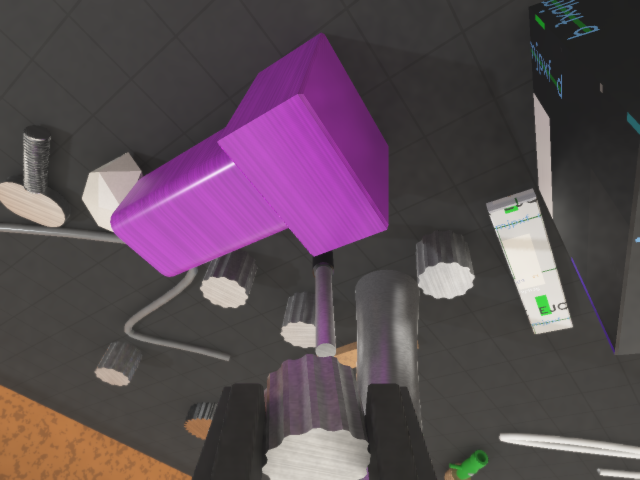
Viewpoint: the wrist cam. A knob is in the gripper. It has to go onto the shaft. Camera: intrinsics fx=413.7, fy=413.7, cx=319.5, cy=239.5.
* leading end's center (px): (311, 388)
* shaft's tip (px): (325, 351)
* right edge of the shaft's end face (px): (336, 351)
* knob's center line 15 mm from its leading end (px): (315, 438)
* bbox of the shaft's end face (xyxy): [315, 343, 336, 359]
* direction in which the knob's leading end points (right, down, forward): [-0.09, -0.49, 0.87]
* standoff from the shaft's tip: 14.3 mm
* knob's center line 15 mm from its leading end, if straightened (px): (310, 436)
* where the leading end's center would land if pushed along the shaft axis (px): (311, 352)
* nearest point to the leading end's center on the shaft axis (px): (327, 387)

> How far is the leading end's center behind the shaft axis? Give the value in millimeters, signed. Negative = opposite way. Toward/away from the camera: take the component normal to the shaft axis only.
0.2

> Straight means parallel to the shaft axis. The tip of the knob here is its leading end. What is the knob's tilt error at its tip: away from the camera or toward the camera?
The tip is off by 3.4° toward the camera.

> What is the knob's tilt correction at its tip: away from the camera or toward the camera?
The tip needs 3.4° away from the camera.

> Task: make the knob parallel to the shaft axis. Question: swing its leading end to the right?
yes

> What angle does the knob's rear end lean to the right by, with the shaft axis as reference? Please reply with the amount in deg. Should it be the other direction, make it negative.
4.8
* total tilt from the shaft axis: 5.8°
